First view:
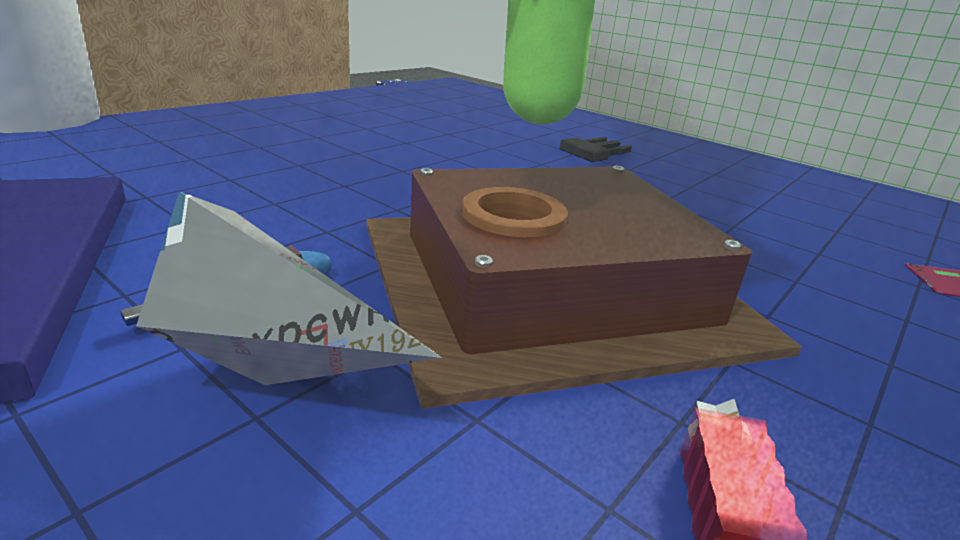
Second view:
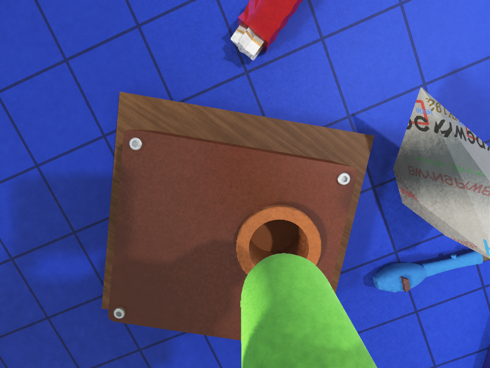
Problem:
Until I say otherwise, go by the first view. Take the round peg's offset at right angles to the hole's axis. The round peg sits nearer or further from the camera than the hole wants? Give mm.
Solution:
Nearer, 1 mm.

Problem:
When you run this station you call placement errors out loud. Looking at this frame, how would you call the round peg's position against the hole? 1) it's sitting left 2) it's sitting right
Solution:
2

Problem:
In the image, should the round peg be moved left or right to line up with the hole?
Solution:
Left

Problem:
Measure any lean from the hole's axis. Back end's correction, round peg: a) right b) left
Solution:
a
